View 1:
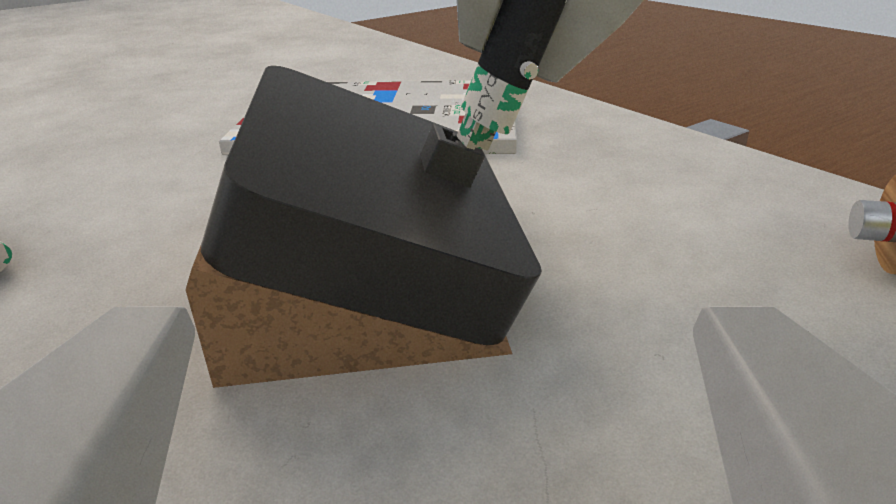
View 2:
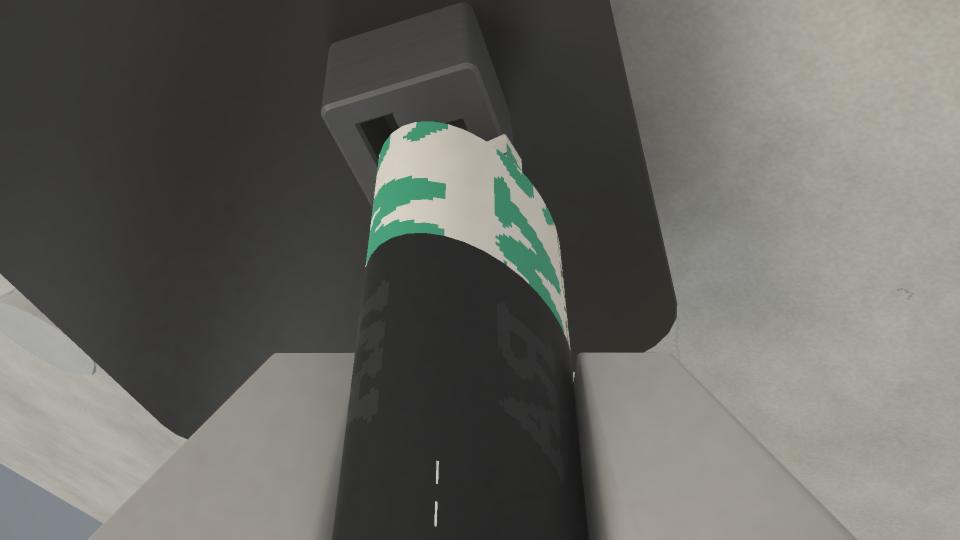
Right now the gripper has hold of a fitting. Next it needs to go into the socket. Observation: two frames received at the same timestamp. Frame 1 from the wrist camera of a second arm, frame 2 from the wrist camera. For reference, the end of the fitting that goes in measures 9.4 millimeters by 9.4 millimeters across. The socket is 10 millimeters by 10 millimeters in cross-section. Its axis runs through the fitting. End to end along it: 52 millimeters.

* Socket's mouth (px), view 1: [459, 138]
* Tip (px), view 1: [473, 145]
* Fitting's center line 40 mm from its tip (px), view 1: [524, 22]
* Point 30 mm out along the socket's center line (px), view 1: [499, 51]
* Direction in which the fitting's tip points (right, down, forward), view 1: [-0.36, 0.85, 0.39]
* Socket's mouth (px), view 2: [423, 149]
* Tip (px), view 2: [473, 162]
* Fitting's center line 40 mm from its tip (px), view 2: [473, 509]
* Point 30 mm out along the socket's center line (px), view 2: [425, 386]
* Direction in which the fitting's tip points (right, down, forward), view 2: [0.00, -0.71, 0.70]
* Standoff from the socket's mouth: 0.5 mm
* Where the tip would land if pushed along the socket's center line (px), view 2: [473, 159]
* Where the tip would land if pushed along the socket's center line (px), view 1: [473, 146]
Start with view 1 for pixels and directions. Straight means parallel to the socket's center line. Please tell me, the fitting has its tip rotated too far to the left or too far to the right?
Too far to the right.
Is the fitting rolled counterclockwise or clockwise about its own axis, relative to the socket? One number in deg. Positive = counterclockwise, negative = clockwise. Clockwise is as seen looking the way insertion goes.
10.8
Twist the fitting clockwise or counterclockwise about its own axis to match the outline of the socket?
Clockwise
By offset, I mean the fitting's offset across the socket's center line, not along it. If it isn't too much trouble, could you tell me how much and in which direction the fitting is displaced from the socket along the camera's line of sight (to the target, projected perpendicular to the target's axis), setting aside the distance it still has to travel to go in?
1.5 mm toward the camera
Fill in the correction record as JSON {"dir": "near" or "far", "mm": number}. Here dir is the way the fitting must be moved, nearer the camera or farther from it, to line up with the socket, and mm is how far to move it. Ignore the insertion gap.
{"dir": "far", "mm": 1.5}
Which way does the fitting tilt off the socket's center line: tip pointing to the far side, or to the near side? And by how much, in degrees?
Near side, 1.1°
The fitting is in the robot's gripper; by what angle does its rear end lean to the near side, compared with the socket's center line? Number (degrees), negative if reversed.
-1.1
